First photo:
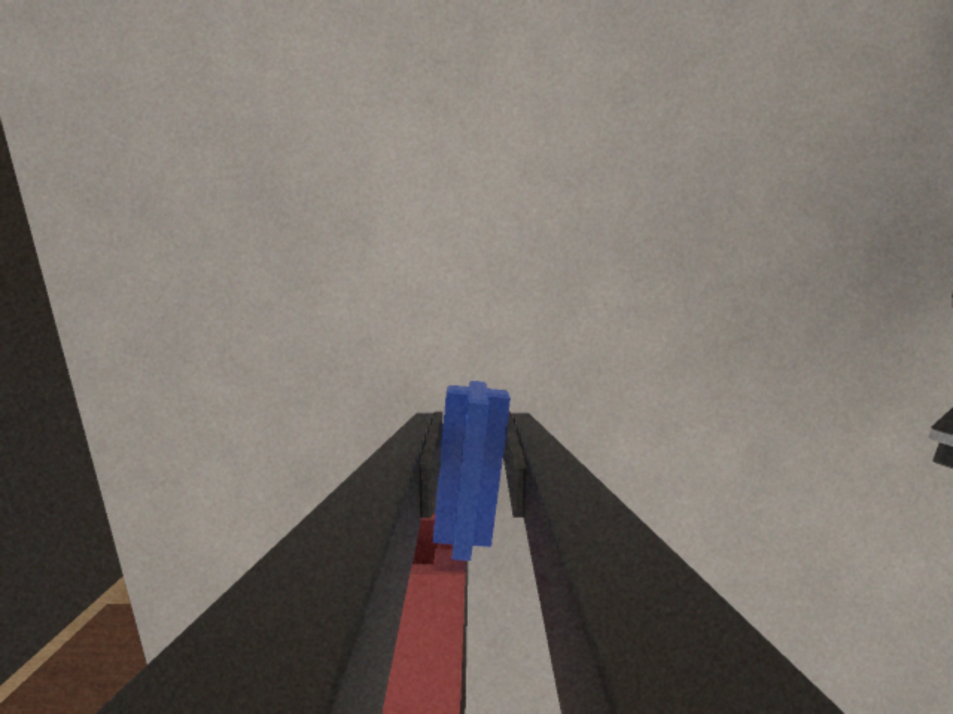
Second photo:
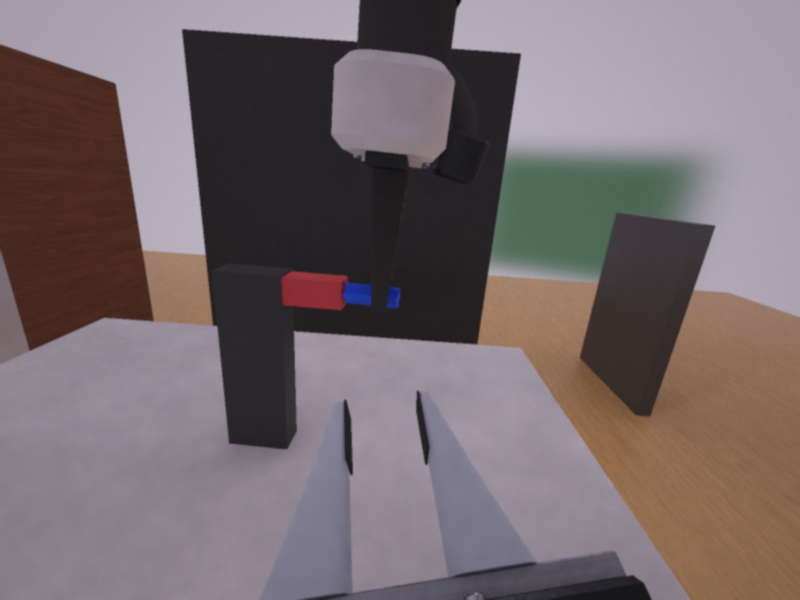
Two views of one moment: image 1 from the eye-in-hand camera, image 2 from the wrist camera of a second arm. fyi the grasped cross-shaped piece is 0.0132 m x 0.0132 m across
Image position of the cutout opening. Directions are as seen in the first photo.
[424, 539]
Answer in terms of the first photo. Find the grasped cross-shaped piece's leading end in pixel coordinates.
[462, 540]
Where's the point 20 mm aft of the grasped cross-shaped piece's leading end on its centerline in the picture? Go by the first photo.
[470, 462]
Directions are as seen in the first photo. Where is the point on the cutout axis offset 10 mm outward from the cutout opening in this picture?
[424, 502]
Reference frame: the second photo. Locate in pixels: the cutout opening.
[344, 292]
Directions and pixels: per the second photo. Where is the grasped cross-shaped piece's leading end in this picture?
[345, 292]
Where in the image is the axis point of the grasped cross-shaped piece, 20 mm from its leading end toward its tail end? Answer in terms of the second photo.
[374, 295]
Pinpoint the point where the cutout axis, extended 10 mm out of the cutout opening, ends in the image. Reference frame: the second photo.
[358, 293]
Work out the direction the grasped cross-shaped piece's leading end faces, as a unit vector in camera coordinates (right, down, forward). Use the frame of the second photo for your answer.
[-0.99, -0.11, 0.10]
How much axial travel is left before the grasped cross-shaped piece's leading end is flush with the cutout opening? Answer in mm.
2.5 mm
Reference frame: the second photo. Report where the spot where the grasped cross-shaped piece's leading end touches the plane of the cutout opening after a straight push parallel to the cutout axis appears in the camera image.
[342, 292]
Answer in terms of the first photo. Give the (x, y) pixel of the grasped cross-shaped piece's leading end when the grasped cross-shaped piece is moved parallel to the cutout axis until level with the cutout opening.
[461, 549]
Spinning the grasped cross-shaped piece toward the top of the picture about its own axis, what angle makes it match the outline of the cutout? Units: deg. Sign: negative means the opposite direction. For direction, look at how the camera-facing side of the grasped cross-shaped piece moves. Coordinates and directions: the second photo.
0
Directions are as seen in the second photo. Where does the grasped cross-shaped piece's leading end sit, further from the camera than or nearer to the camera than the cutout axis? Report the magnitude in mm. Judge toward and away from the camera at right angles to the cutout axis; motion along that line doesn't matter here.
9.6 mm nearer
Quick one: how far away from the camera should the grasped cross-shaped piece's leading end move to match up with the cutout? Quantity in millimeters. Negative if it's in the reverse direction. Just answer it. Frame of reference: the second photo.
9.6
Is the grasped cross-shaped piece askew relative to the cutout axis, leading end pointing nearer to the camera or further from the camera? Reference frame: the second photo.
further
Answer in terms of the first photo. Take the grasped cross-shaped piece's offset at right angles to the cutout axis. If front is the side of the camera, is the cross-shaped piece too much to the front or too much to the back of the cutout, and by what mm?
Too much to the front, 3.7 mm.
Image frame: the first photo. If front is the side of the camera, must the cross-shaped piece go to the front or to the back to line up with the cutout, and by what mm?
To the back, 3.7 mm.
